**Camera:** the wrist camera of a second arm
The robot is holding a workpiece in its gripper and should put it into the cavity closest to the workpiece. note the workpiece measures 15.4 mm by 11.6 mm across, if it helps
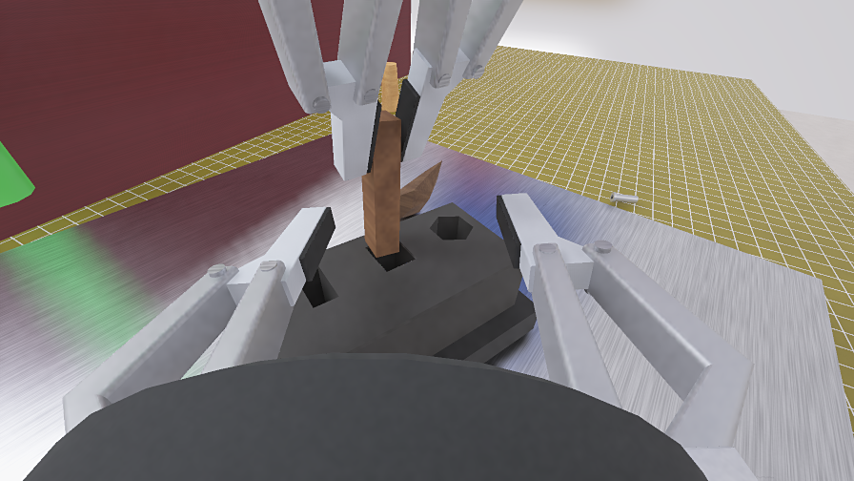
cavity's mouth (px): (390, 253)
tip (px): (381, 246)
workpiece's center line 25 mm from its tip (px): (380, 200)
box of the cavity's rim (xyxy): [366, 237, 415, 270]
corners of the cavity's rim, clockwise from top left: (366, 247), (394, 237), (415, 258), (386, 270)
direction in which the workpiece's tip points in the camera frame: [-0.06, 0.83, 0.55]
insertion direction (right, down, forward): [-0.04, 0.78, 0.63]
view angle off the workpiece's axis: 55°
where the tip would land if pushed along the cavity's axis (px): (381, 247)
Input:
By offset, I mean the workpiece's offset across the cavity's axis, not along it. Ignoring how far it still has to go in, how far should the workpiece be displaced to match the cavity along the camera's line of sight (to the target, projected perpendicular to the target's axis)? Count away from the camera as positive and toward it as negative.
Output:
-4.2 mm
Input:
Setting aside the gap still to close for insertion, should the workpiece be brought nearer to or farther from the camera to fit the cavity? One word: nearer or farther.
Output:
nearer
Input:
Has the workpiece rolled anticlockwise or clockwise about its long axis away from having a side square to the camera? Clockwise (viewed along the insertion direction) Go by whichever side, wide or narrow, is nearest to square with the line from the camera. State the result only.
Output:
anticlockwise
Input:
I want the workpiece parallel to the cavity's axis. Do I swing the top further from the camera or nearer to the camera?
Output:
nearer
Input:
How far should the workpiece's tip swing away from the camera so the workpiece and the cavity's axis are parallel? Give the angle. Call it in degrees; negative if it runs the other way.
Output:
5
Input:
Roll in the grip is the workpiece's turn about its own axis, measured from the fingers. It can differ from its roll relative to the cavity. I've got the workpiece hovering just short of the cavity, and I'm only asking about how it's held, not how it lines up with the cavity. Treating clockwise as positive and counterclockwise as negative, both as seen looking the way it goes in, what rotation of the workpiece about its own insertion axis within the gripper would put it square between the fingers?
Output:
-7°
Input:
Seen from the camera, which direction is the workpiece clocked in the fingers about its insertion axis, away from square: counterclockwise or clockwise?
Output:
clockwise
